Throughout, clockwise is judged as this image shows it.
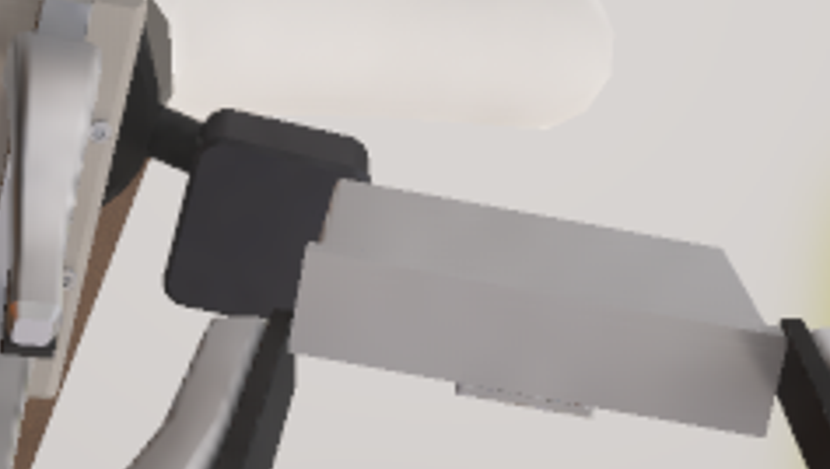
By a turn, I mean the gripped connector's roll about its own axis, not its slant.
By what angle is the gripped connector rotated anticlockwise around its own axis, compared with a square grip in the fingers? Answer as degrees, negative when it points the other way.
-10
